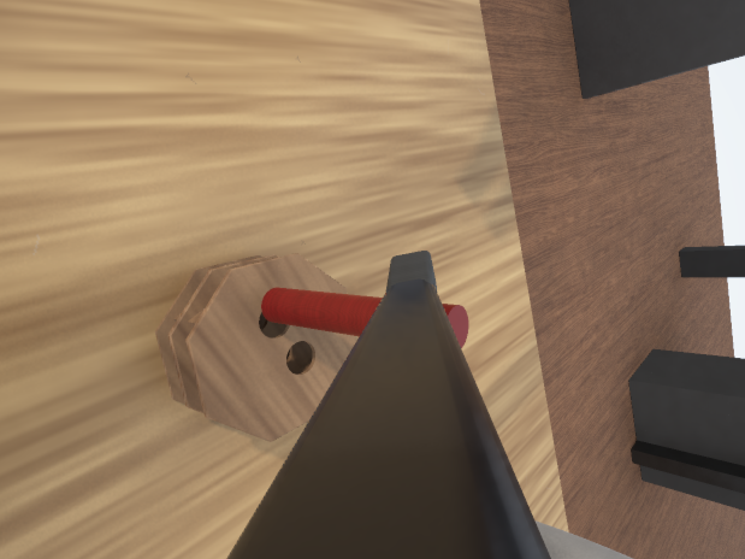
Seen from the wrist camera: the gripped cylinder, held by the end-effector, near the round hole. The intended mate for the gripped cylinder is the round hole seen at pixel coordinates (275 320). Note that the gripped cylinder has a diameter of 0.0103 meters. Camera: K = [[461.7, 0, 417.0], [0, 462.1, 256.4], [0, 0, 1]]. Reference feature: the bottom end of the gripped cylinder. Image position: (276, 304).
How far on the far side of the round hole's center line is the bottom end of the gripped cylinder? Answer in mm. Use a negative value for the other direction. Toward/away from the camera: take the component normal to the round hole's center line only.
-3.0

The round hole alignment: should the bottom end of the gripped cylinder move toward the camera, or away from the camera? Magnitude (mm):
3.0 mm away

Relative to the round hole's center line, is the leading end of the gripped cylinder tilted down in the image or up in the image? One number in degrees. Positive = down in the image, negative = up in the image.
-1.1

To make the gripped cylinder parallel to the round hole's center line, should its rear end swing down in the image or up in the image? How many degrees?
1.1° up

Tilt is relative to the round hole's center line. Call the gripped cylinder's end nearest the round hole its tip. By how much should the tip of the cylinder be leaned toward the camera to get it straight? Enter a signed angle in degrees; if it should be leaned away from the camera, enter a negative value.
-9.4°

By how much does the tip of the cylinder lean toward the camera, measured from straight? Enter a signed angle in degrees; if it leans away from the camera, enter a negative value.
9.4°
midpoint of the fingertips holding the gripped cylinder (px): (422, 309)
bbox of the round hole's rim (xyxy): [258, 303, 290, 338]
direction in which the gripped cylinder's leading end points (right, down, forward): [-0.82, -0.02, 0.58]
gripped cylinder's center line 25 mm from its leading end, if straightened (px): (325, 309)
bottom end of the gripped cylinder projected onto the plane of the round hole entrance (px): (268, 304)
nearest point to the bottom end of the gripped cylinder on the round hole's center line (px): (282, 321)
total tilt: 9.5°
